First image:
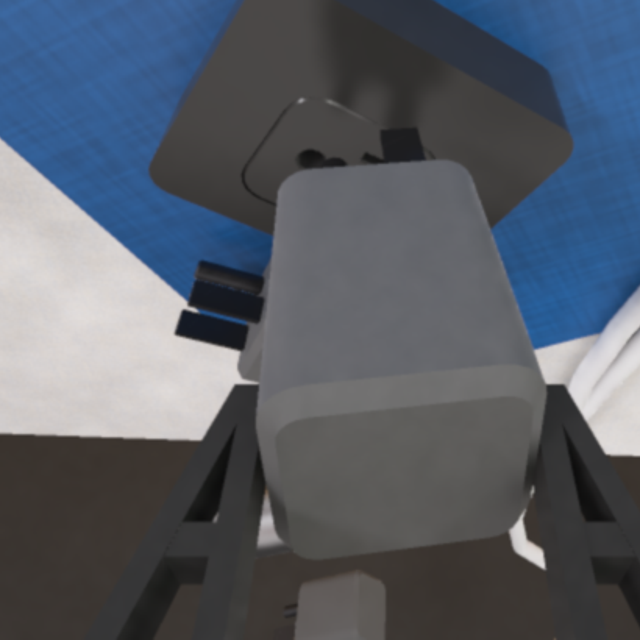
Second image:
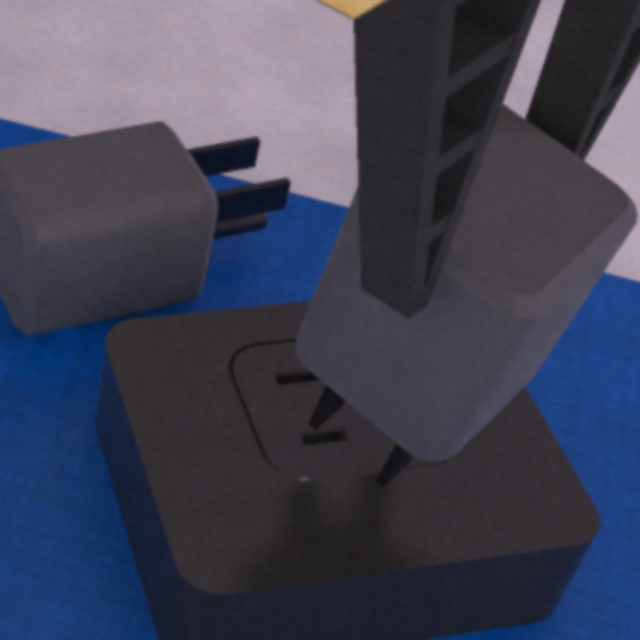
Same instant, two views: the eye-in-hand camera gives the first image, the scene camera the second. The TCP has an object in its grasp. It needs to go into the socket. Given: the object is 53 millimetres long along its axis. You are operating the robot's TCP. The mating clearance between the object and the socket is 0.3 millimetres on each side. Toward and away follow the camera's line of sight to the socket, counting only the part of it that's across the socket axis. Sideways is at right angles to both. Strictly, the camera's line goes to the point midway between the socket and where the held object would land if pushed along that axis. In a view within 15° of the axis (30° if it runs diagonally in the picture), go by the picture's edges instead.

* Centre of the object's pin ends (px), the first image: (368,164)
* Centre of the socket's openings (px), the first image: (338,173)
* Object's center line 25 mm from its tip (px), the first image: (381,270)
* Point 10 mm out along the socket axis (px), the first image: (334,213)
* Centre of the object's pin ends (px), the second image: (379,424)
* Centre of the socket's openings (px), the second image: (341,402)
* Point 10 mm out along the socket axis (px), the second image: (354,358)
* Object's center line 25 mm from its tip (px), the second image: (430,328)
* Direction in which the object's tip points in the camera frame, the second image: [-0.09, 0.56, 0.83]
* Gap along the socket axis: 0.79 cm
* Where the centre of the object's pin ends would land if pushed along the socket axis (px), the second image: (367,458)
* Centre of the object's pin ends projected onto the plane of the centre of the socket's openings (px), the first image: (370,134)
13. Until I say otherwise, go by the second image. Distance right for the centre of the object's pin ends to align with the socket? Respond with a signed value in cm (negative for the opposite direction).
-0.64
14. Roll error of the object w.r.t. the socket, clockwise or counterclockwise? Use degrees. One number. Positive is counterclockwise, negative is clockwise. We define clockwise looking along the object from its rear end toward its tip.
+33
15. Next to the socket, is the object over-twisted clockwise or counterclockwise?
counterclockwise
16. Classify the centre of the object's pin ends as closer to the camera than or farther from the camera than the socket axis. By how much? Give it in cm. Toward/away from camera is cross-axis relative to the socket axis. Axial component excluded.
0.98 cm closer
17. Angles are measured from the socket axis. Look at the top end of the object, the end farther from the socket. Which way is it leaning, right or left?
Right
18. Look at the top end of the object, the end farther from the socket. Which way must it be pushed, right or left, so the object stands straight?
Left
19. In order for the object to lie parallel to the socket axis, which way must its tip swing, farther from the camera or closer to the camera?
Closer
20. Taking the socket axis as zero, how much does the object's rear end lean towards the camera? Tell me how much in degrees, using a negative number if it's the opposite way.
+9
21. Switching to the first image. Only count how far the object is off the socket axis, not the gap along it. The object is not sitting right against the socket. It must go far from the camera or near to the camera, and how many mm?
Far from the camera, by 10.5 mm.
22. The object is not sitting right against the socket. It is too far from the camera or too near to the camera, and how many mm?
Too near to the camera, by 10.5 mm.
